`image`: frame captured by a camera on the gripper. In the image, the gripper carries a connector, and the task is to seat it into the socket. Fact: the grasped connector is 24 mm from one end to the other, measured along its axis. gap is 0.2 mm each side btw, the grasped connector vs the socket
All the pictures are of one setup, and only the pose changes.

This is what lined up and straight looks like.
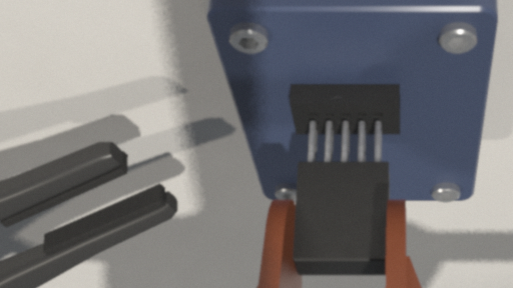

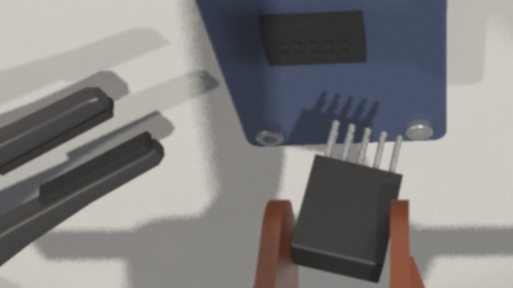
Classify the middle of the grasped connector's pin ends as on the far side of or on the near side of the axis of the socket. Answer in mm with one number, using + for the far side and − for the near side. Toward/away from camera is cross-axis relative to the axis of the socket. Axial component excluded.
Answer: -0.9
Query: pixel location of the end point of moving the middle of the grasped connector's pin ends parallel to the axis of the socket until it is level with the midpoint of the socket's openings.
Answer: [366, 45]

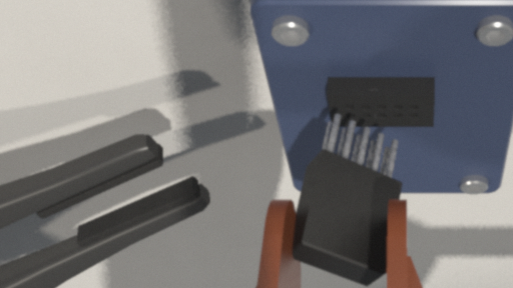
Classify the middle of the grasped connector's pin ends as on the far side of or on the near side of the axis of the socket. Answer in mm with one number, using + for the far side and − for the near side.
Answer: -0.5
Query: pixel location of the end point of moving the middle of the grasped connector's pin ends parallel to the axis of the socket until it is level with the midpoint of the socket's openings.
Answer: [363, 109]

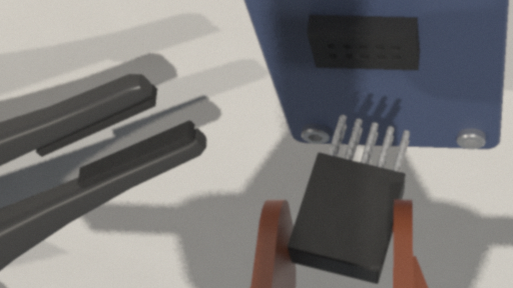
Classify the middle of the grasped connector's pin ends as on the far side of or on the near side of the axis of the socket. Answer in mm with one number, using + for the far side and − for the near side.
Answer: +3.3
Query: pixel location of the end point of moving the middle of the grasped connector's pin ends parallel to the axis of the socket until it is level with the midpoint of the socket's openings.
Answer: [381, 66]

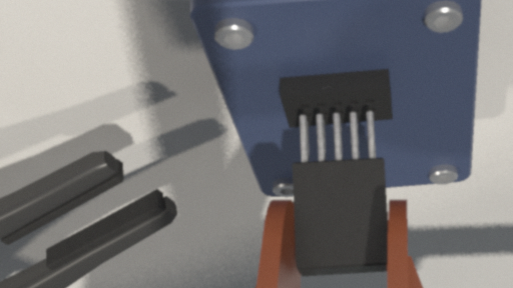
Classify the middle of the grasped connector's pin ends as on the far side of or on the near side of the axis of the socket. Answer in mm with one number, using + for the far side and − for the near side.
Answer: -2.2
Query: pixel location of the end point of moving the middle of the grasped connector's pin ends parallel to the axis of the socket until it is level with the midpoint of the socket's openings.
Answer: [336, 100]

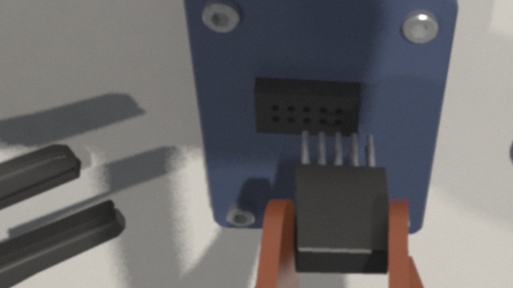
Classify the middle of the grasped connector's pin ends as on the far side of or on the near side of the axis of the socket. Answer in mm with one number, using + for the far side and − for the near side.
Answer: +0.1
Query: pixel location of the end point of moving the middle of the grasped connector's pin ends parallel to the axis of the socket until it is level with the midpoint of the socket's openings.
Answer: [337, 118]

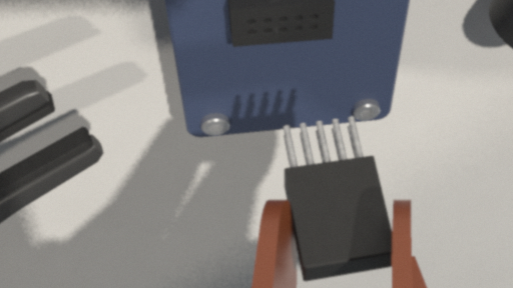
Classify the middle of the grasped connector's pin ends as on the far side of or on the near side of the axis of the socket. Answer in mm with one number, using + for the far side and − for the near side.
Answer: +0.6
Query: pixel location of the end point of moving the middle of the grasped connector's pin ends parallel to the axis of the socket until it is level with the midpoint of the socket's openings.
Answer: [299, 24]

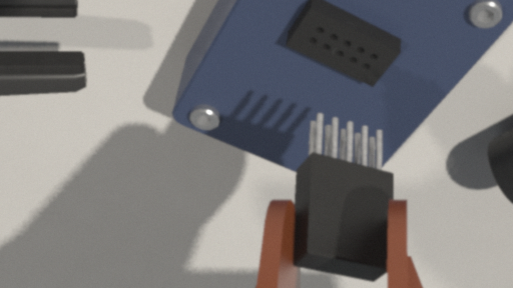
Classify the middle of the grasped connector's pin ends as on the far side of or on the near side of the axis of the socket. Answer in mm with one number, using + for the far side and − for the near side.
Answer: +1.0
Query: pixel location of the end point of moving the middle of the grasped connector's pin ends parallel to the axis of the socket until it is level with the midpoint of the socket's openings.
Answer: [353, 55]
